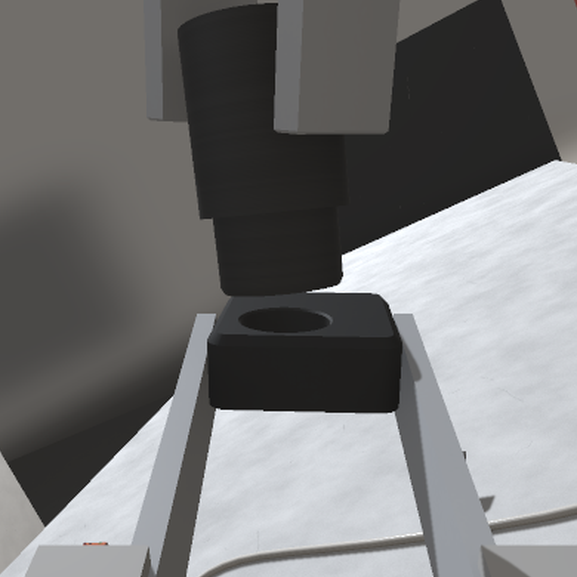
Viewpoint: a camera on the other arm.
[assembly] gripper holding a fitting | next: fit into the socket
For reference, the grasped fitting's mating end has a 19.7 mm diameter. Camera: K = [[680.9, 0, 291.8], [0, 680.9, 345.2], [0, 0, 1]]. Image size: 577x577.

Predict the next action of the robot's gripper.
Swing the fitting's back end 6° right and 6° toward the camera, pivoting on its tip. Shift the fitting 1 mm right and 38 mm away from the camera. Then push it straight in.
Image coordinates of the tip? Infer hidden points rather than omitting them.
(282, 287)
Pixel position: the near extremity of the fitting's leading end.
(281, 294)
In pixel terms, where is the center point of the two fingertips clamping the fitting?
(262, 126)
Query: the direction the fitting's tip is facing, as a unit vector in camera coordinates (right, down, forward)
[0.10, 0.98, 0.20]
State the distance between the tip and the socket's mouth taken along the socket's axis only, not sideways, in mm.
16 mm
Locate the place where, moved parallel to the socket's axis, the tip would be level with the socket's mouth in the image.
(282, 380)
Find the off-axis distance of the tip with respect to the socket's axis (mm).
38 mm
